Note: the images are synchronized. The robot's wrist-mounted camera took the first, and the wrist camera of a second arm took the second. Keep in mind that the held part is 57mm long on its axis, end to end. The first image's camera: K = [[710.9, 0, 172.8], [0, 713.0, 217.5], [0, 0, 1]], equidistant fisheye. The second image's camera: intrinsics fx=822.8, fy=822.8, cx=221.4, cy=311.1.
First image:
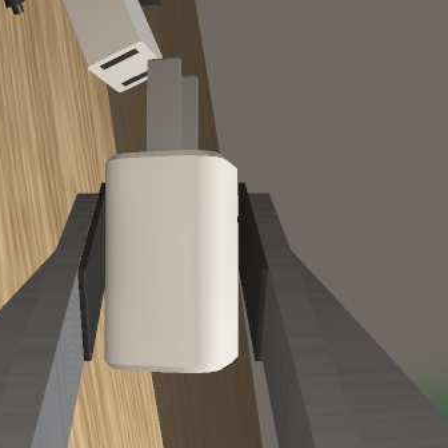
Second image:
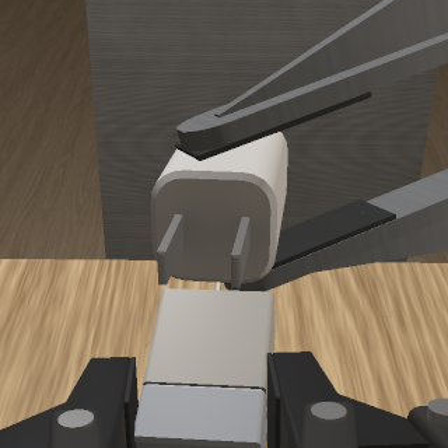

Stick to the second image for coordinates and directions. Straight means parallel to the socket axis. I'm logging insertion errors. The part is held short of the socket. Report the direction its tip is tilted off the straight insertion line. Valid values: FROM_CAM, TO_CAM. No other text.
TO_CAM
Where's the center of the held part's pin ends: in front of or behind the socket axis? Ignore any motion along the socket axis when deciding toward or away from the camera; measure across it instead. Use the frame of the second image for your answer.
In front
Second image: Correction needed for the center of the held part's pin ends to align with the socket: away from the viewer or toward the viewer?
Away
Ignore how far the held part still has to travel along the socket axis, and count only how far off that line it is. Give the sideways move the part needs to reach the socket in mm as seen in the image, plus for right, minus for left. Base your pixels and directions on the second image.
+4.7 mm
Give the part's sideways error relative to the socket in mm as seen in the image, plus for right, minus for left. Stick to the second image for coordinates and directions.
-4.7 mm
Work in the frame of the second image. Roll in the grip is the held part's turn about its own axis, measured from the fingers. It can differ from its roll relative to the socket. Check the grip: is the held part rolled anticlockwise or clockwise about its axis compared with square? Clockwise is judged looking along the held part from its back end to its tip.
Anticlockwise
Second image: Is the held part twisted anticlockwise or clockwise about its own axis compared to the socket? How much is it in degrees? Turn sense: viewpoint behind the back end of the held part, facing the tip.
1.3° anticlockwise
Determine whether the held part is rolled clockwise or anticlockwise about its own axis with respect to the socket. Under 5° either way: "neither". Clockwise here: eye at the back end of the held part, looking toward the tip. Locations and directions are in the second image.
neither
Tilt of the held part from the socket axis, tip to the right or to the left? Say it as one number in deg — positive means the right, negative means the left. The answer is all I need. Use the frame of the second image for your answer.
-3.9
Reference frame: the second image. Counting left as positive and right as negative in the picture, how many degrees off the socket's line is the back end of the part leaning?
-3.9°
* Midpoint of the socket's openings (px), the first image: (129, 68)
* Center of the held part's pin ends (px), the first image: (173, 67)
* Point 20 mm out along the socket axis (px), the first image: (167, 160)
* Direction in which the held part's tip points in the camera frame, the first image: [0.00, -1.00, 0.08]
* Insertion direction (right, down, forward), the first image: [-0.37, -0.91, 0.17]
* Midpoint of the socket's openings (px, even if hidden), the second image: (219, 311)
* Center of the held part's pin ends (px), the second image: (198, 271)
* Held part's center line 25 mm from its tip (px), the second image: (217, 218)
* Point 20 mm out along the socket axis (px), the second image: (231, 231)
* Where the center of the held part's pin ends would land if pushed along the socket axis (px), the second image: (196, 282)
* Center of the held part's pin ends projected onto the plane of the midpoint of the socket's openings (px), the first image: (168, 56)
